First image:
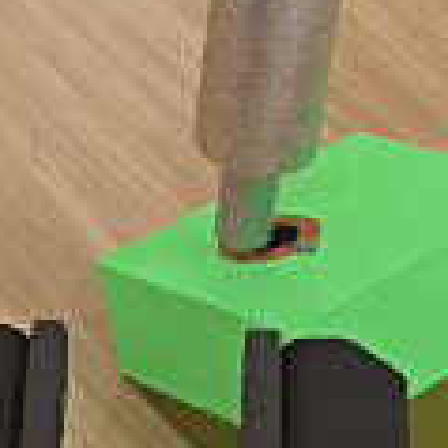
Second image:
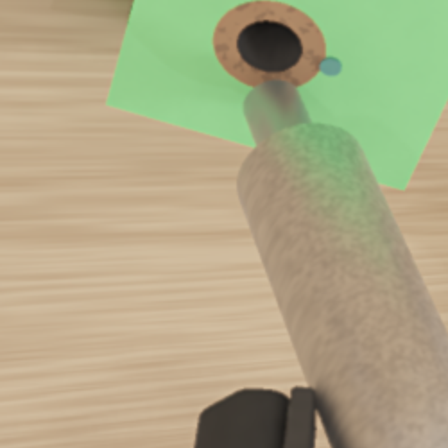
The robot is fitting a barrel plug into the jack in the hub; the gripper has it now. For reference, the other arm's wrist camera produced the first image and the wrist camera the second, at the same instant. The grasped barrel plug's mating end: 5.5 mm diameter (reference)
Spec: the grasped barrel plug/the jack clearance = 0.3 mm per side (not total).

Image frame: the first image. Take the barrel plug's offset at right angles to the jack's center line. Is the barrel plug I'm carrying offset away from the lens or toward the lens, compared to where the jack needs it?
It's offset toward the lens.

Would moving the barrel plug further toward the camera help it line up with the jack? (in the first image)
No

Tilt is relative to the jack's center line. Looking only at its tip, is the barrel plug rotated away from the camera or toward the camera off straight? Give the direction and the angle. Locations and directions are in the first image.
Away from the camera, 13°

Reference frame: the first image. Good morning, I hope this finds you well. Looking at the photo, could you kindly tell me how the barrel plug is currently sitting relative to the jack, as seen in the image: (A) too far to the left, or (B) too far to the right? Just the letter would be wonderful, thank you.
A

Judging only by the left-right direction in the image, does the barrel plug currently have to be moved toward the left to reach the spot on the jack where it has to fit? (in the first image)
No

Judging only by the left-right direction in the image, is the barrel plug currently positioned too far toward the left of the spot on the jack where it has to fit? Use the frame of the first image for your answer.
Yes

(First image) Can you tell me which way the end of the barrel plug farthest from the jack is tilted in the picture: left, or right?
Right

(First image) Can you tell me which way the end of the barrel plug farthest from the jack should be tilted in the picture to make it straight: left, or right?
Left
